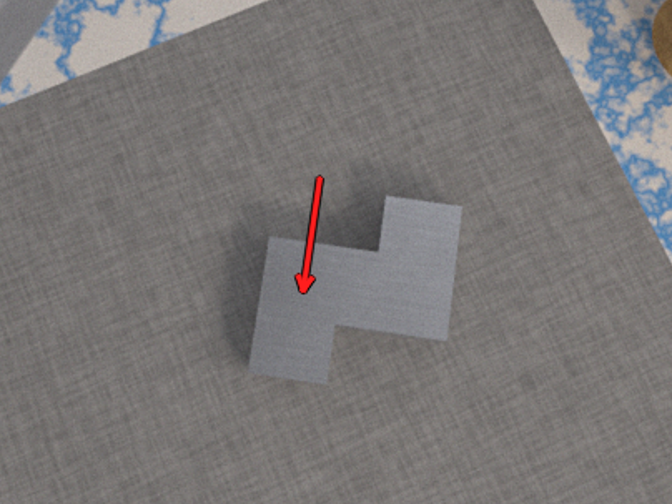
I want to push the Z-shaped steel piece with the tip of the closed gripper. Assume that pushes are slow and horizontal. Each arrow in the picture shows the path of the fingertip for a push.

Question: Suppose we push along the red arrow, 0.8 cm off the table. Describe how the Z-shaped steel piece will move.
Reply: It slides, and turns counterclockwise by about 25° (seen from above).
